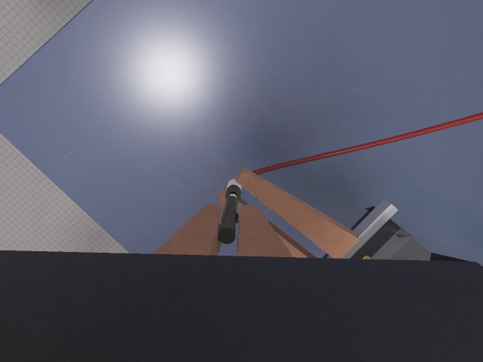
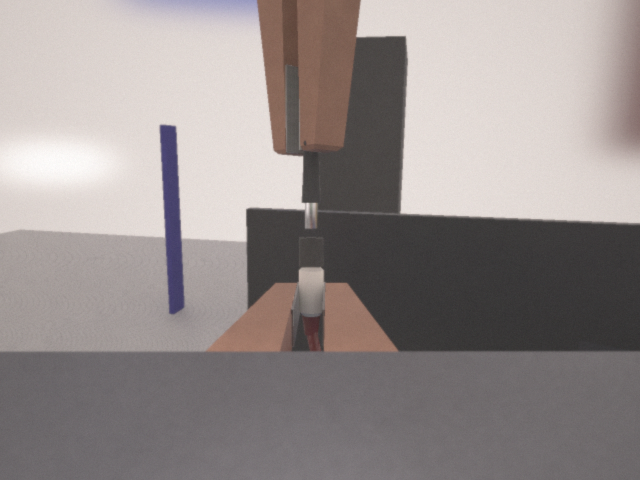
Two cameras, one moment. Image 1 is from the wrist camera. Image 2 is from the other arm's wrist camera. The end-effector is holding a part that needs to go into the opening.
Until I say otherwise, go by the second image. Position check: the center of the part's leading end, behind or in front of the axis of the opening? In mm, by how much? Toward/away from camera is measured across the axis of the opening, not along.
0.0 mm
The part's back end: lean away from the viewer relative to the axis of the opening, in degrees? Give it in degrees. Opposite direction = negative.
0
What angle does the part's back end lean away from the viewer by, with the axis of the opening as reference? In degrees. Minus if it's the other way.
0
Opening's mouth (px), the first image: x=233, y=196
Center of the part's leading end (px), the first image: x=232, y=197
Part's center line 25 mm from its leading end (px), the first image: x=230, y=213
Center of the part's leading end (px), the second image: x=311, y=228
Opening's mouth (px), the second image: x=311, y=237
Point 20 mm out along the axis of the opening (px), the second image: x=311, y=172
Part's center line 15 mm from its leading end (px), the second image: x=311, y=179
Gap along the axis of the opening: 2.9 mm
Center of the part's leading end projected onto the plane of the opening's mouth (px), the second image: x=311, y=237
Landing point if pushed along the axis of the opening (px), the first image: x=233, y=196
